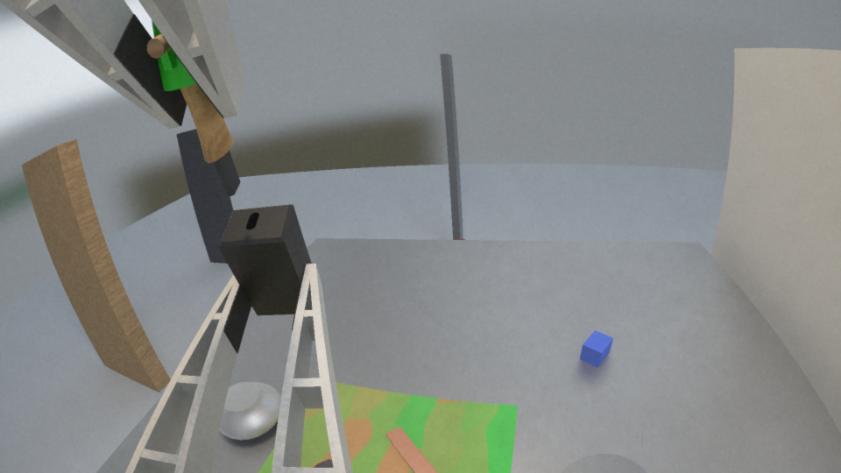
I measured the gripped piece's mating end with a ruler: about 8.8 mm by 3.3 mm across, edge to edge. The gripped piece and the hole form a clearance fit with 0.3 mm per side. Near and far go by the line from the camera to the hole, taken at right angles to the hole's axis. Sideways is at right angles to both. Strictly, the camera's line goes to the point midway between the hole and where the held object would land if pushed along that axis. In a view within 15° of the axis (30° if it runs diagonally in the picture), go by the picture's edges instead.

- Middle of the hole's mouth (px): [252, 221]
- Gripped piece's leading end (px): [233, 188]
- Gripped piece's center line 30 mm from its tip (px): [204, 107]
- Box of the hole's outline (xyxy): [245, 212, 259, 229]
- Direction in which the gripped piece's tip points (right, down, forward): [0.02, 0.71, 0.70]
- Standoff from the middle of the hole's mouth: 17.7 mm
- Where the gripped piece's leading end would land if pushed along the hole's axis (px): [249, 227]
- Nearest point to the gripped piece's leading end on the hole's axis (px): [237, 182]
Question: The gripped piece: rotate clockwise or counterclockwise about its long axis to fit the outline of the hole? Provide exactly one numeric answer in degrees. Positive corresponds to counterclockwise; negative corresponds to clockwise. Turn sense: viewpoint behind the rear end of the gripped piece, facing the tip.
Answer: 1
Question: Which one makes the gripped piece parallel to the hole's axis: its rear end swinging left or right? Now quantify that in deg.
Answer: 0 deg
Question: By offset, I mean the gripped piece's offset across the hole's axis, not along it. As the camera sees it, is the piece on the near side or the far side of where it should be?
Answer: the near side
